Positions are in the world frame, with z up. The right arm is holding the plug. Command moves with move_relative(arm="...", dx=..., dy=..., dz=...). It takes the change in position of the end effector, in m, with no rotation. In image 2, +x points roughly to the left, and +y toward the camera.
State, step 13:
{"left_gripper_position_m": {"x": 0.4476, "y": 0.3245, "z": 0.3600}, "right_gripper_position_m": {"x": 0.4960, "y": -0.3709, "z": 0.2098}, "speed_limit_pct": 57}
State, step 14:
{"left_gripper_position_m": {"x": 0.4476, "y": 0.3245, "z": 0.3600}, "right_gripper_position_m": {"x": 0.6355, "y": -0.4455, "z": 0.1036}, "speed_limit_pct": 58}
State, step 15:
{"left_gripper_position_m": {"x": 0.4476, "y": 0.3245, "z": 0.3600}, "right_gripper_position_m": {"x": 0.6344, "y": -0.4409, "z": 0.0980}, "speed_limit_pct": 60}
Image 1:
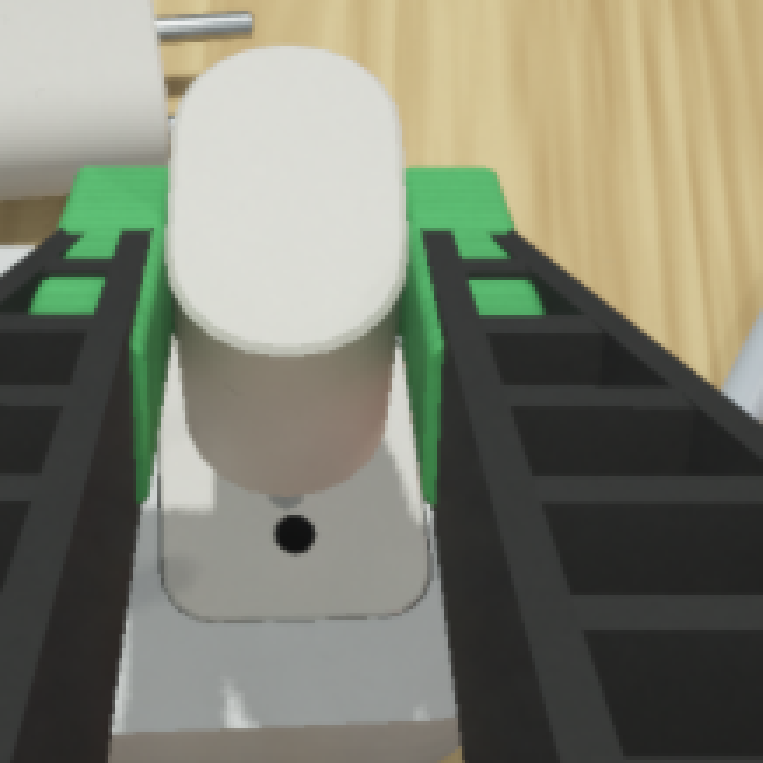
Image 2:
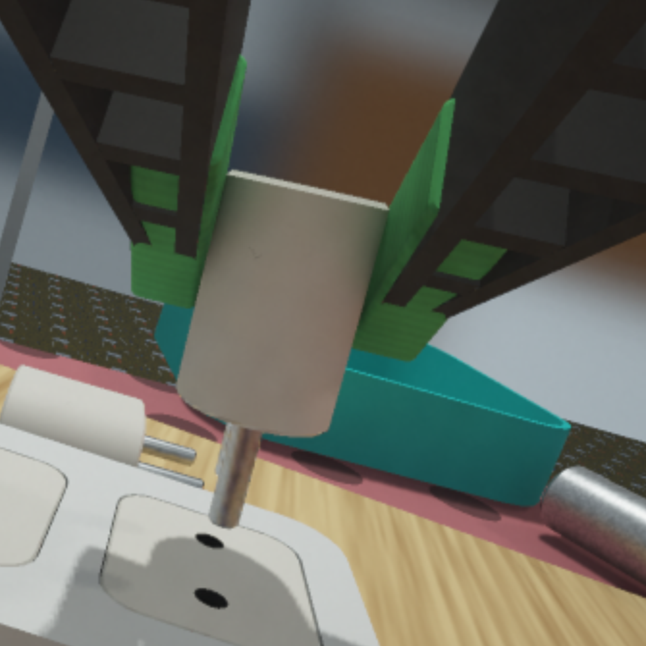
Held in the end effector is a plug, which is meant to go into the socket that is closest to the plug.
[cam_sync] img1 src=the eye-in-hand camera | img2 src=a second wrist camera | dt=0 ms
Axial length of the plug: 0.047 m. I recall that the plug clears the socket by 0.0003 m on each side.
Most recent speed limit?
60%
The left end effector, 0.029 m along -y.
move_relative(arm="left", dx=0.0000, dy=-0.0290, dz=0.0000)
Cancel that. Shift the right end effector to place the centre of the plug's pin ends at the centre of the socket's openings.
move_relative(arm="right", dx=-0.0013, dy=0.0006, dz=-0.0110)
